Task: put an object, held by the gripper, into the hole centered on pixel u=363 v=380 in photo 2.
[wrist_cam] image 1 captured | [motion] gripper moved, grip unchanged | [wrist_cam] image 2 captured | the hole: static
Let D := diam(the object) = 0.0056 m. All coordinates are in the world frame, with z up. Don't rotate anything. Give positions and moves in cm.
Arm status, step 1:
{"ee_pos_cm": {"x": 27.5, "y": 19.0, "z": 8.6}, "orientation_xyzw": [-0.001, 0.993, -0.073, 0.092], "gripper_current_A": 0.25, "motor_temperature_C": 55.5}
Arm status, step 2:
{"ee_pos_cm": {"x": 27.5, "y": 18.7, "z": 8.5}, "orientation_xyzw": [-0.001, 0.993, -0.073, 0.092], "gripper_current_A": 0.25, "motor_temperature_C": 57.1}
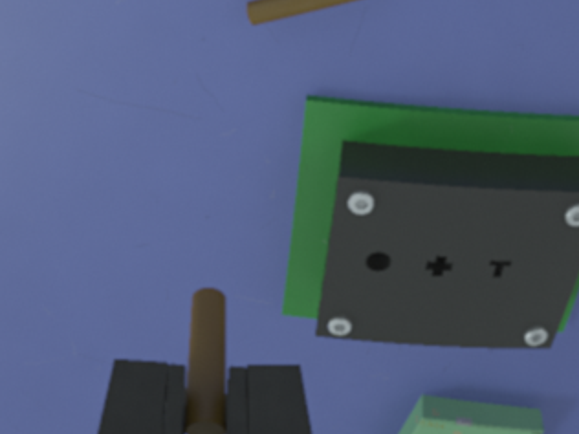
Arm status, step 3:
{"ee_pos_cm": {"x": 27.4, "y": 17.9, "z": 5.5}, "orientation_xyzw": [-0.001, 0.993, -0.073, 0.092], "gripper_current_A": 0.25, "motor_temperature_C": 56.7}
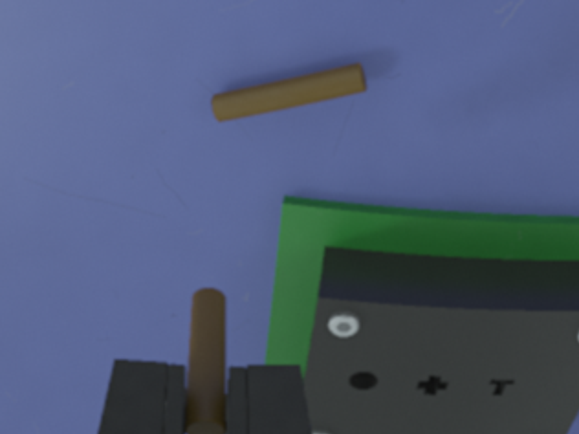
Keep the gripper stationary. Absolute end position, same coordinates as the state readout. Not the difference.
{"x": 27.4, "y": 17.9, "z": 5.5}
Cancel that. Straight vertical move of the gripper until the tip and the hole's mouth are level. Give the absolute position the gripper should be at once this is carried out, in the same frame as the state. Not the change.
{"x": 27.4, "y": 17.9, "z": 4.0}
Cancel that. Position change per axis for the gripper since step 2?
{"x": -0.1, "y": -0.8, "z": -3.0}
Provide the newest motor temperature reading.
56.7 C
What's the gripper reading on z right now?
5.5
